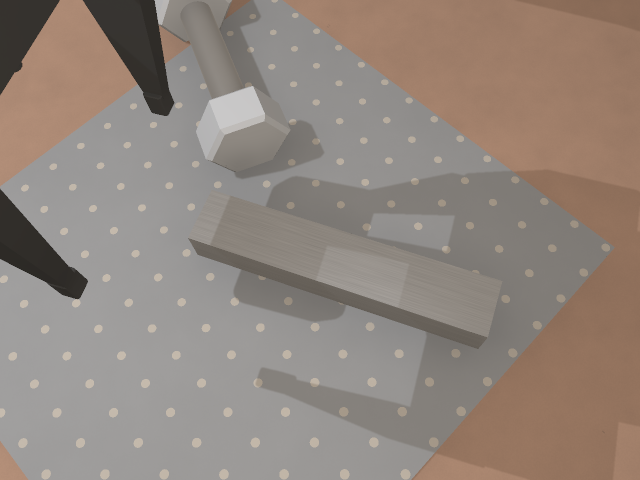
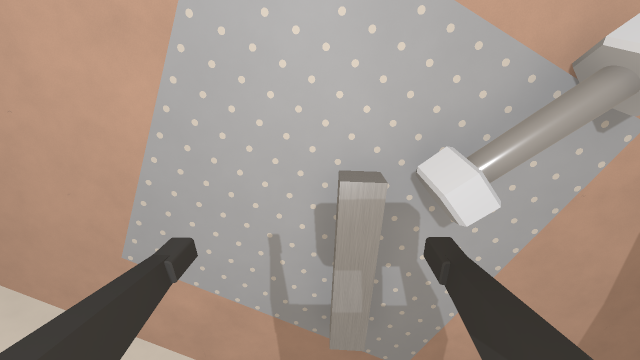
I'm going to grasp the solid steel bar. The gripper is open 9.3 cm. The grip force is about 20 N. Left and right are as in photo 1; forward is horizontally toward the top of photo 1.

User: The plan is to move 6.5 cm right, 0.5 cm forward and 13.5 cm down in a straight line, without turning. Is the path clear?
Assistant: No
